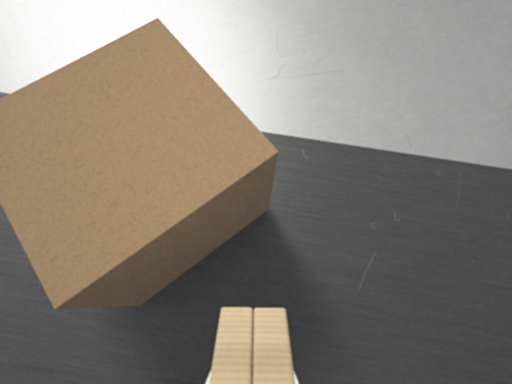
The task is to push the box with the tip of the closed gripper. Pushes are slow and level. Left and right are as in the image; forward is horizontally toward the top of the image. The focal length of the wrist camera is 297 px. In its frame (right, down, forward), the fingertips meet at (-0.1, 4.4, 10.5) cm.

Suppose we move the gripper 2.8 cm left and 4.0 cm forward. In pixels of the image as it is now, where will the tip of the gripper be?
(183, 207)

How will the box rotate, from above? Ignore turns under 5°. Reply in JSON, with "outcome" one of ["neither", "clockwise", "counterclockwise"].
{"outcome": "neither"}

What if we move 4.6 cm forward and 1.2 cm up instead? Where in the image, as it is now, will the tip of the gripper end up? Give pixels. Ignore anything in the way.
(253, 183)
